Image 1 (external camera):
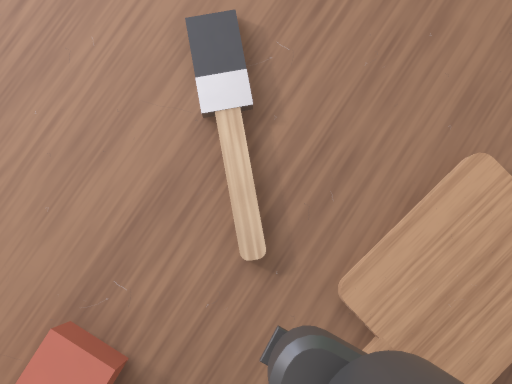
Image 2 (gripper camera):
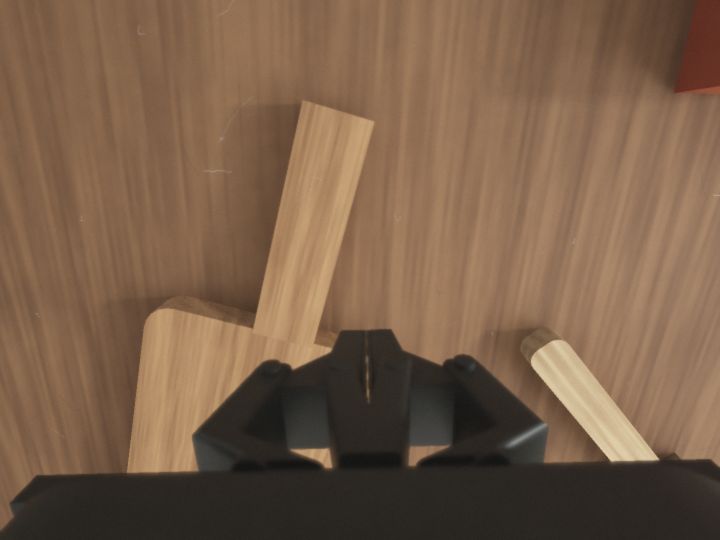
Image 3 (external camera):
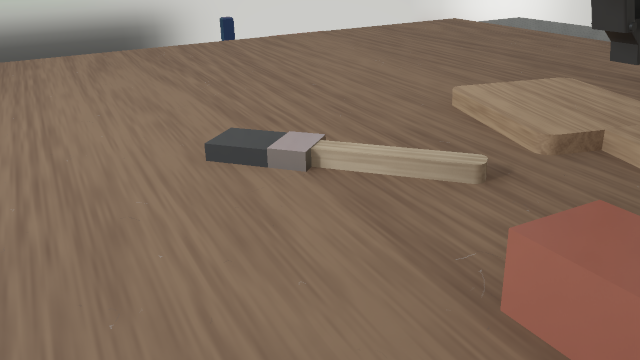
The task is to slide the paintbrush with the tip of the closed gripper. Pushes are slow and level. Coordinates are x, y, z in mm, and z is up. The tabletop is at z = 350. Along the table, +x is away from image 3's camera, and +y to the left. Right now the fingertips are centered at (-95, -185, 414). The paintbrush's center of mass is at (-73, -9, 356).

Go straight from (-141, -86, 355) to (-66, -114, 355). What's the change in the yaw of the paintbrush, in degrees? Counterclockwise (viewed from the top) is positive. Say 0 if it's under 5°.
26
